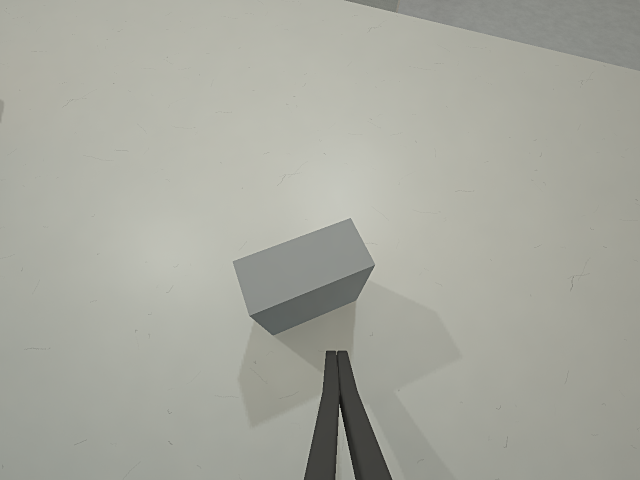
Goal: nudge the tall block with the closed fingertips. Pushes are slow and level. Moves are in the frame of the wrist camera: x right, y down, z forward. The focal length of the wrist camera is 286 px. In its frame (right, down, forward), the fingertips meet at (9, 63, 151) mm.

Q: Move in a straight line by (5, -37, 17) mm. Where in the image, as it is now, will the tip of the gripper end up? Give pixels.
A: (342, 283)

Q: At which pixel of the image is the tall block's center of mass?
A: (306, 284)

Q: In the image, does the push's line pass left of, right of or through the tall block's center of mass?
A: Right of it

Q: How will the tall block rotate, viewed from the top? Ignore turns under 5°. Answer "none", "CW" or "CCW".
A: CCW

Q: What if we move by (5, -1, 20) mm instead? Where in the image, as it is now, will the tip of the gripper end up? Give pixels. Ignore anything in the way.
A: (342, 344)

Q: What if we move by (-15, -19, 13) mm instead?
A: (309, 316)

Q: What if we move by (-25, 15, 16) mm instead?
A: (292, 372)
